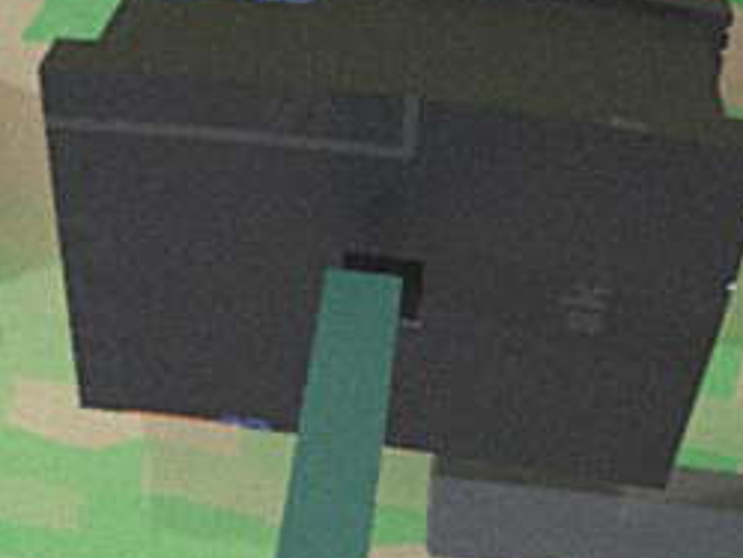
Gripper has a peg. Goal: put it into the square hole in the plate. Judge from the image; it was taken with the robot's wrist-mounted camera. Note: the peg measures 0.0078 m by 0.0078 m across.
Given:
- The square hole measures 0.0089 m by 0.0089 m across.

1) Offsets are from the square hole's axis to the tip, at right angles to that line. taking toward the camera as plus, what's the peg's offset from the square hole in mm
+4.1 mm
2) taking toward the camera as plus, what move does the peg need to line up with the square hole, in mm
-4.1 mm
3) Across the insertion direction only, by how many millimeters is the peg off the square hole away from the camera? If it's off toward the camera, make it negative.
-4.1 mm
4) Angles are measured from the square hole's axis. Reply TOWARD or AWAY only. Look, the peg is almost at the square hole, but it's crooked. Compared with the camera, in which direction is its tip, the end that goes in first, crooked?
TOWARD
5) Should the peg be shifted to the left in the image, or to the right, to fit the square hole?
It should be shifted to the right.
